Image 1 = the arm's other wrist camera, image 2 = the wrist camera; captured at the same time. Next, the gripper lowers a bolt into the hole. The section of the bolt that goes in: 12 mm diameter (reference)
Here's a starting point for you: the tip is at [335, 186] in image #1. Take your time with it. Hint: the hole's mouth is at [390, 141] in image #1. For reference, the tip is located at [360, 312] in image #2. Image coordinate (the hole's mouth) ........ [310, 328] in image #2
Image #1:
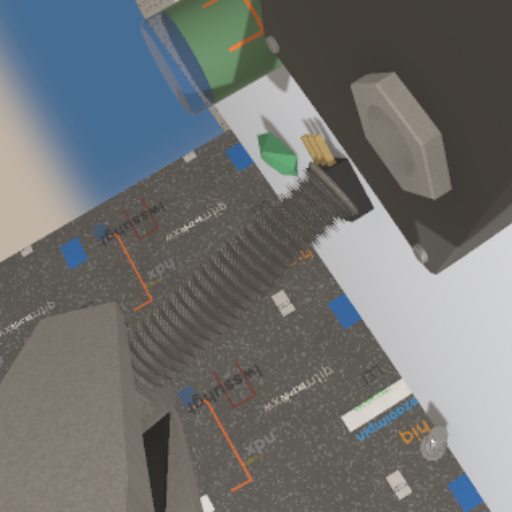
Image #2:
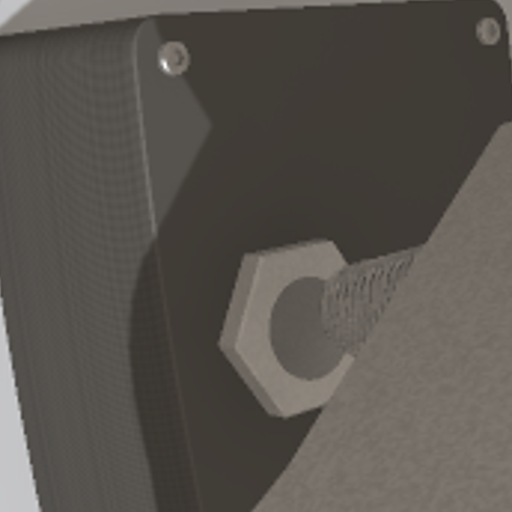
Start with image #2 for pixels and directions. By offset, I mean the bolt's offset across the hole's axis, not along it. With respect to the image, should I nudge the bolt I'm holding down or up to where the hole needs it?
down

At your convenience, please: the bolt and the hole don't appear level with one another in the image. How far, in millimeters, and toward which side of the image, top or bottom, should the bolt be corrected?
Toward the bottom, 2.8 mm

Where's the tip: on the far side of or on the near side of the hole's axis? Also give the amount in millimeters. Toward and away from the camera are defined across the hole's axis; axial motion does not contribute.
1.6 mm to the near side

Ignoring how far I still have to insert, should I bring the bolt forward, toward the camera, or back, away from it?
I should bring it back.

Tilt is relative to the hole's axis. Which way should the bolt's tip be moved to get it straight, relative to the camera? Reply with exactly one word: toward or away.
toward

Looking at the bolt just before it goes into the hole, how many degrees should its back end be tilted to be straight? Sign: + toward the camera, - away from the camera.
-13°

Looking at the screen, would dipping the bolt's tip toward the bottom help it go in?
No
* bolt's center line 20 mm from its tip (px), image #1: [246, 269]
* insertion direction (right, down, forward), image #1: [0.86, -0.50, 0.06]
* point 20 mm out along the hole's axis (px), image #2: [418, 340]
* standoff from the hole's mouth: 11.2 mm
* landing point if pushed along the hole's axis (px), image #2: [302, 306]
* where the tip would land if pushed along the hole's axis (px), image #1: [391, 151]

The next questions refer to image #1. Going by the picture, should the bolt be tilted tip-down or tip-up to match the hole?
tip-down

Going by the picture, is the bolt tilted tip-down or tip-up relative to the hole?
tip-up

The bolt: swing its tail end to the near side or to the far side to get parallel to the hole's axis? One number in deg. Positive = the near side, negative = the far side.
9

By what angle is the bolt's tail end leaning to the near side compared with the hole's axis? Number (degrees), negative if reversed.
-9
